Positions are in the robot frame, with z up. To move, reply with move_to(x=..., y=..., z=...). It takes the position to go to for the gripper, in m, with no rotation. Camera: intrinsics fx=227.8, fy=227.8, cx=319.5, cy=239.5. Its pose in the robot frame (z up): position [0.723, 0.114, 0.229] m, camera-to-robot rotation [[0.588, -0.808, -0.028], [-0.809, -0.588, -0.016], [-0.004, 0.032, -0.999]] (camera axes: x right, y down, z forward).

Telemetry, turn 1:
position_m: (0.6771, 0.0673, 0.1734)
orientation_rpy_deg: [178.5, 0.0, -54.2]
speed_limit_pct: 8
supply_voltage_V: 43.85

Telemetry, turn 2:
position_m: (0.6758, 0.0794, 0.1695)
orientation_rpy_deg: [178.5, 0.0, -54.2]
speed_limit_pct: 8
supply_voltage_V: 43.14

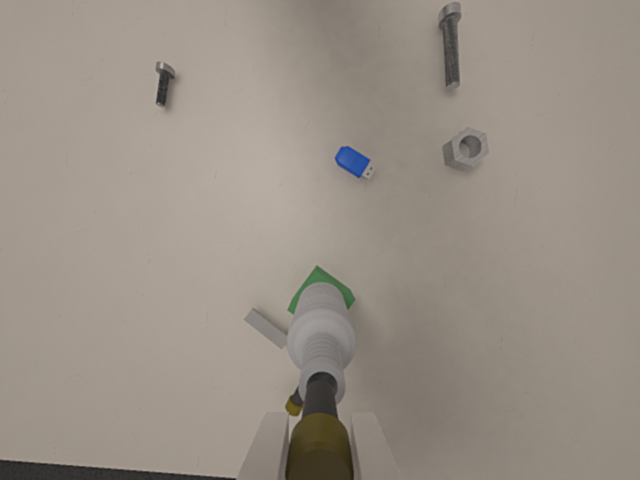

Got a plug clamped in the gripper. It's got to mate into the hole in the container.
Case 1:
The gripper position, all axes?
(0.6758, 0.0794, 0.1695)
